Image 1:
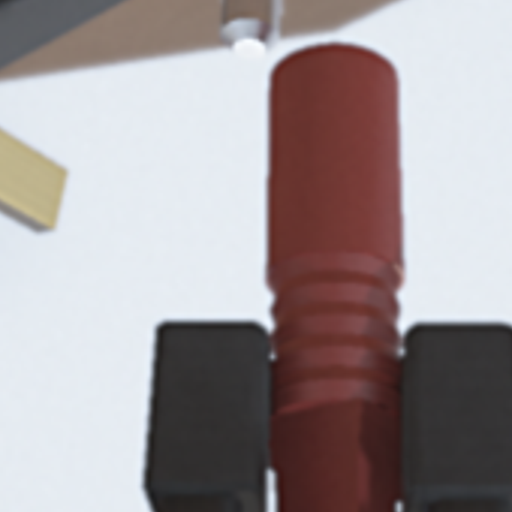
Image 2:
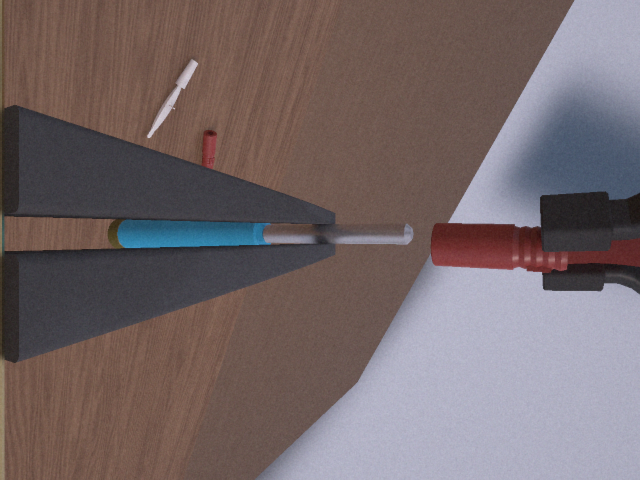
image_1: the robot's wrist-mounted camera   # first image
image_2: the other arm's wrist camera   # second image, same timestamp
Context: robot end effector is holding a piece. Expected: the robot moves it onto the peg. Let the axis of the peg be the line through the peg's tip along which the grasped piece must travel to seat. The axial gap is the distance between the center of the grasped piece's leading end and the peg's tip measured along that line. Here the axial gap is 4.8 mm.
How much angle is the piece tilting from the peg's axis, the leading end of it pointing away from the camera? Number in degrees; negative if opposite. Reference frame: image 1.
-1
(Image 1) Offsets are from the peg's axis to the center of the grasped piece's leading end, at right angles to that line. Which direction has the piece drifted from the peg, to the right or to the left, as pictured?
It has drifted to the right.
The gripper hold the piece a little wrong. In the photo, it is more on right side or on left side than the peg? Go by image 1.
Right side
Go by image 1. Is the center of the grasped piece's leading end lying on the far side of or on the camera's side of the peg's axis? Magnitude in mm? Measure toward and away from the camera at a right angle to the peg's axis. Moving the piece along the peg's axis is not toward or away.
2.2 mm to the camera's side
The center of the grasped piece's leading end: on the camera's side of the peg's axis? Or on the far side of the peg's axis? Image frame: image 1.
Camera's side
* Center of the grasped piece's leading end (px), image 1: [333, 79]
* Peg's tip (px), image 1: [249, 49]
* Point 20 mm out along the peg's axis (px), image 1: [241, 231]
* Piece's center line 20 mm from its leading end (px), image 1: [335, 272]
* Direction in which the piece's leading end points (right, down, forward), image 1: [0.00, -0.91, 0.41]
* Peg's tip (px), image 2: [411, 233]
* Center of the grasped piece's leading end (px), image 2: [435, 244]
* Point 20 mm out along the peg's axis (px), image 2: [488, 233]
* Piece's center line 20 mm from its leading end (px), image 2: [510, 246]
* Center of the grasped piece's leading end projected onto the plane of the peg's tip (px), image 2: [418, 244]
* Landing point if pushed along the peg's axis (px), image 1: [333, 37]
